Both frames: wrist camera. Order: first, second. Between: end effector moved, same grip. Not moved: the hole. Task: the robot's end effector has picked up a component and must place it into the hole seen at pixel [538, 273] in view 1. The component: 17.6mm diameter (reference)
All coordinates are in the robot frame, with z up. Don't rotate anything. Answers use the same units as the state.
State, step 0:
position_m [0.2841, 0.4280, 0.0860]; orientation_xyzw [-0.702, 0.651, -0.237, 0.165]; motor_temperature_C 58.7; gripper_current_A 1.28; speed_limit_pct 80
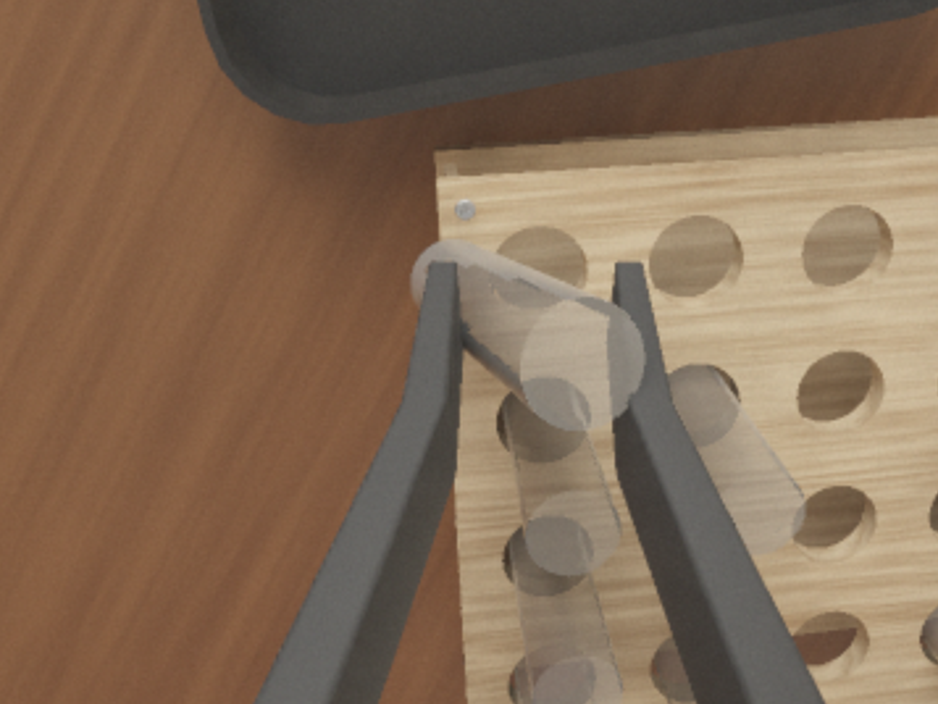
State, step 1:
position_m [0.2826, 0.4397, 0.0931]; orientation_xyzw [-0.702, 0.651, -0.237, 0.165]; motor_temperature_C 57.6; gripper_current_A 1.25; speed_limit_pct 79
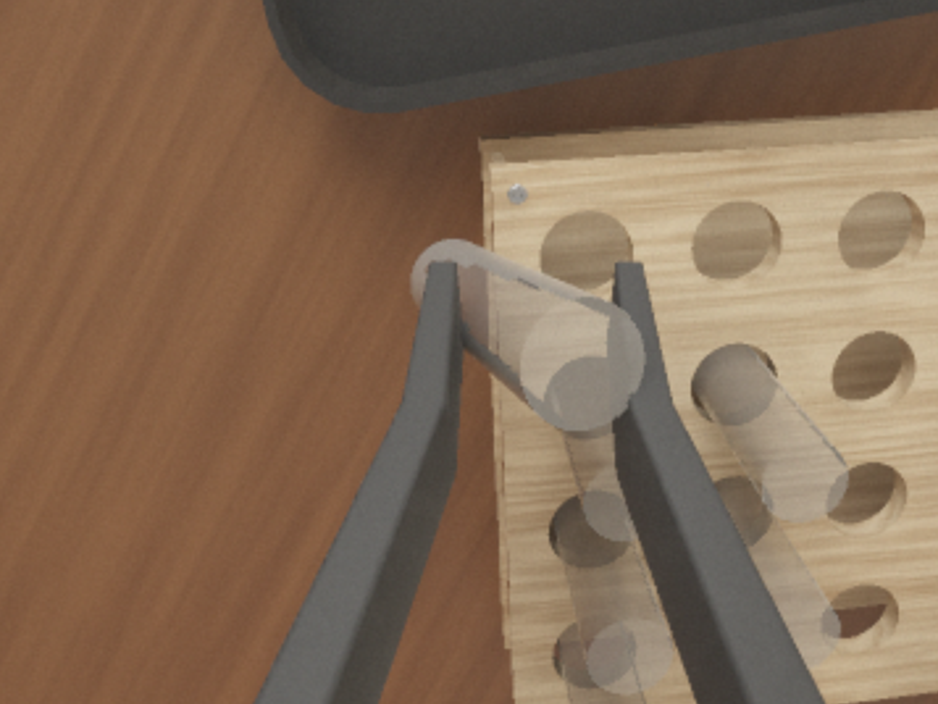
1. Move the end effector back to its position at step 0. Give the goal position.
[0.2841, 0.4280, 0.0860]
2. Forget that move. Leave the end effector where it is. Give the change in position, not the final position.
[0.0000, 0.0000, 0.0000]
